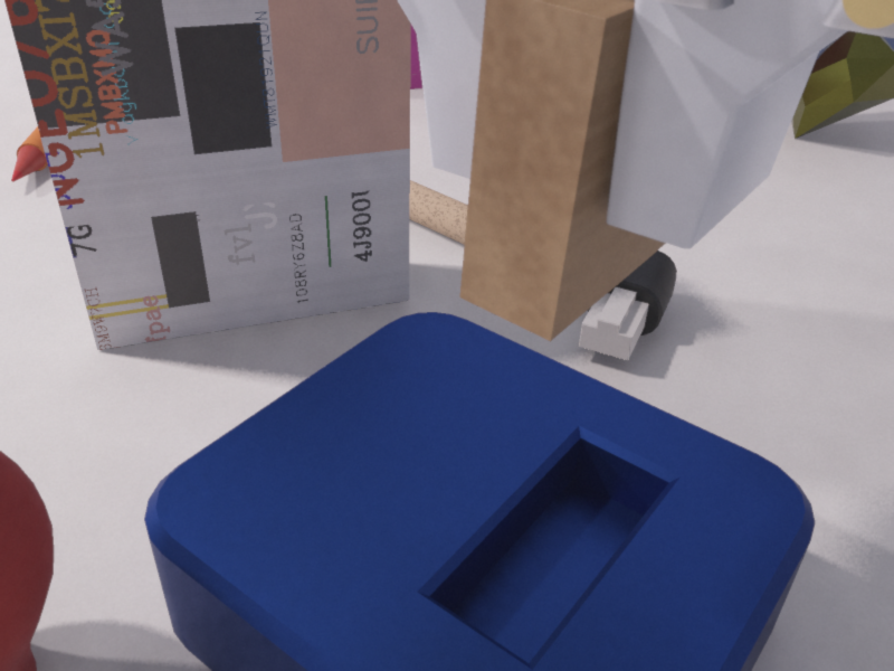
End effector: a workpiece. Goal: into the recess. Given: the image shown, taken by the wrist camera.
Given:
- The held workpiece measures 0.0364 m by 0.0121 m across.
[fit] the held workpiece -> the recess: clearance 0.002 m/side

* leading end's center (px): (587, 255)
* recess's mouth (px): (559, 529)
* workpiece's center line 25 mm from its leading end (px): (625, 53)
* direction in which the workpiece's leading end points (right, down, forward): [-0.06, 0.80, 0.60]
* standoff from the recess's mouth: 0.0417 m
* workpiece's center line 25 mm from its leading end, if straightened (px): (617, 51)
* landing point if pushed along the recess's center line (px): (552, 491)
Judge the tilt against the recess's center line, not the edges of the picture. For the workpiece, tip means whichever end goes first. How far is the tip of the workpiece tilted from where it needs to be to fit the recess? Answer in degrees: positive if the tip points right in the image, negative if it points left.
-2°
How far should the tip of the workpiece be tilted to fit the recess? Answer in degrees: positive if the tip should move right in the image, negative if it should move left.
+2°
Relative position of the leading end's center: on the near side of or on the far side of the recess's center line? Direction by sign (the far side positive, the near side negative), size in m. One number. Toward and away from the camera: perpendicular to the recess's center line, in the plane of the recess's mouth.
0.0072
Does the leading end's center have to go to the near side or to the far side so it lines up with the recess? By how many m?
near side, 0.0072 m
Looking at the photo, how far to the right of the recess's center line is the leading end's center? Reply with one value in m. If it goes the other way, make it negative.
-0.0019
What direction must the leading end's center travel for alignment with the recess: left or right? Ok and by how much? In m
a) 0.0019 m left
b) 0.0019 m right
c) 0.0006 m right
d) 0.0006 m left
b
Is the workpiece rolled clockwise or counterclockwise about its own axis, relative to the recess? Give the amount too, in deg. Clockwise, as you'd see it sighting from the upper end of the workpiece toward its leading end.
0 degrees
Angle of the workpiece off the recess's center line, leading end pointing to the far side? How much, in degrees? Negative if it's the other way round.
0
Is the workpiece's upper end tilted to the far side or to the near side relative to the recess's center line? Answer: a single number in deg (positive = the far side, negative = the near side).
0
